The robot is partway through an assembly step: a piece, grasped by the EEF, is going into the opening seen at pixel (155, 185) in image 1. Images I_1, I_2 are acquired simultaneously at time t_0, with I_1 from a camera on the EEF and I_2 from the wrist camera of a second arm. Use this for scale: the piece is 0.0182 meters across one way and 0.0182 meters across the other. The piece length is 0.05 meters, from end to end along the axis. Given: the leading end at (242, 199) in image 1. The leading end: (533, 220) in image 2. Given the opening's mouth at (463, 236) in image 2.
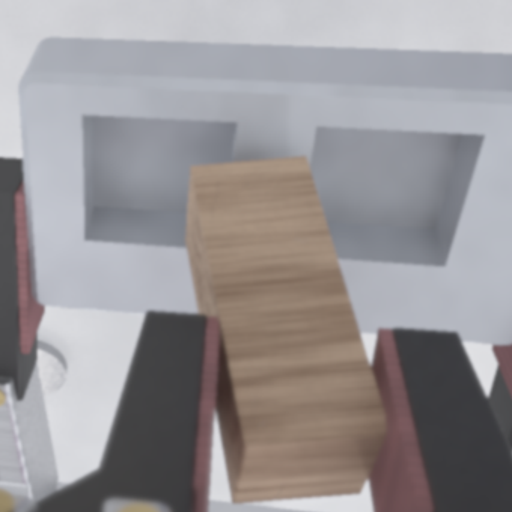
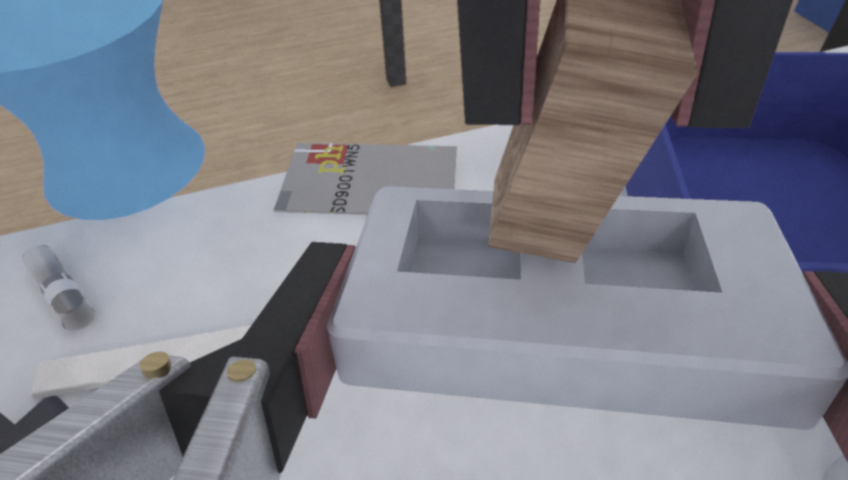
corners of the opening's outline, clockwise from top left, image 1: (82, 114), (237, 122), (224, 250), (84, 240)
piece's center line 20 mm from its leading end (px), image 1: (264, 295)
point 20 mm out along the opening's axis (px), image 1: (144, 251)
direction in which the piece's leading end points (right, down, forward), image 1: [-0.05, -0.81, 0.59]
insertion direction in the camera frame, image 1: [0.18, -0.63, 0.76]
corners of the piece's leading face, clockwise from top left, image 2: (494, 180), (574, 195), (575, 263), (487, 247)
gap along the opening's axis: 4.5 mm
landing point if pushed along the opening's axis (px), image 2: (531, 236)
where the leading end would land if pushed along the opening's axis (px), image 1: (242, 185)
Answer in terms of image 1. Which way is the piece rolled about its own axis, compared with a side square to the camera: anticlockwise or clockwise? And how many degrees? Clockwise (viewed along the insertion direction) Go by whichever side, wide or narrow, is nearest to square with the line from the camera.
14° clockwise
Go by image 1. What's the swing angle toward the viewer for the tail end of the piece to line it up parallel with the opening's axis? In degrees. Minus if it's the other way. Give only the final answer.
+15
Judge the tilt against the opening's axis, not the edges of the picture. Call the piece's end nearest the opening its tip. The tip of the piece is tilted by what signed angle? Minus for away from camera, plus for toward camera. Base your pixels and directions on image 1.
+15°
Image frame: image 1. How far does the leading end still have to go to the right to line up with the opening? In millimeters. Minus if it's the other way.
-14.7
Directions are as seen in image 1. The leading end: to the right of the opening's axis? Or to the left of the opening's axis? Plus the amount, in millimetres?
14.7 mm right
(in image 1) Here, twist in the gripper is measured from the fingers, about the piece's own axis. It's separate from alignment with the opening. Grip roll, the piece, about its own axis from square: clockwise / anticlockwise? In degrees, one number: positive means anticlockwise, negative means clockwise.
-2
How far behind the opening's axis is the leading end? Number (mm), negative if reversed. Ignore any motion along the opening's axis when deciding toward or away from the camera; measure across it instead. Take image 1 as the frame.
-1.5
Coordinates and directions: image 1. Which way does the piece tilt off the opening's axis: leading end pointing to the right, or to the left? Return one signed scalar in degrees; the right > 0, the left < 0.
-13
